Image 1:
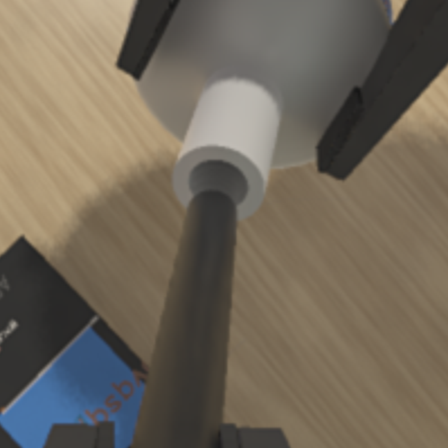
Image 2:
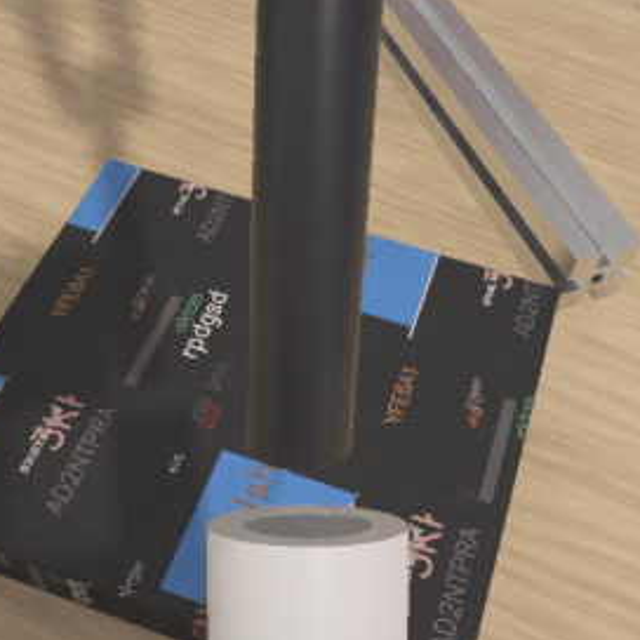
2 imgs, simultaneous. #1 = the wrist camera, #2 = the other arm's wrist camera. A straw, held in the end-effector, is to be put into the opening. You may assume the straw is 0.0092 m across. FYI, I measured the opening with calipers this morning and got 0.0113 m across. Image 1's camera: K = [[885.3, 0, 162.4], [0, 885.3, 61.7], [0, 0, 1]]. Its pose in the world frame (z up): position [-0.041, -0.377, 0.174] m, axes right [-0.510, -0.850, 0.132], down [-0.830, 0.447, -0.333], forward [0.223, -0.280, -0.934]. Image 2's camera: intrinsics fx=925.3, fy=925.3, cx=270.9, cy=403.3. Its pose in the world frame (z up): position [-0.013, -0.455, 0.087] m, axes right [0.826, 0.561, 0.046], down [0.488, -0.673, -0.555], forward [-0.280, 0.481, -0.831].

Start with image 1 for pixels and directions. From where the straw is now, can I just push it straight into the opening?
No. Swing the straw's tail end 2° left and 19° away from the camera, pivoting on its leading end. Move the straw 1.6 mm toward the camera. Then slide it straight in.
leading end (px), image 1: [212, 214]
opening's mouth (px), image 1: [218, 185]
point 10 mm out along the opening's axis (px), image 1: [208, 218]
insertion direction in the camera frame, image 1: [0.22, -0.46, 0.86]
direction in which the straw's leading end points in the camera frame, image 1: [0.11, -0.18, 0.98]
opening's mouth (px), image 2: [307, 523]
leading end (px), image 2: [298, 445]
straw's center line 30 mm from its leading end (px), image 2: [315, 84]
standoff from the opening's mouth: 6.7 mm
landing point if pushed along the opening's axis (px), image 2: [298, 520]
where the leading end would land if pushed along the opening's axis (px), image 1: [218, 192]
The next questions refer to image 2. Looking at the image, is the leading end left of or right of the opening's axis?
left
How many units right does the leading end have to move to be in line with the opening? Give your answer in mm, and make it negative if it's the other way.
+0.8
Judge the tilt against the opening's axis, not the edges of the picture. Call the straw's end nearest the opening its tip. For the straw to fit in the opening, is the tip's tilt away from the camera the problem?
Yes
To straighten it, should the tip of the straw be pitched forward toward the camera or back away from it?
The tip should be pitched forward toward the camera.
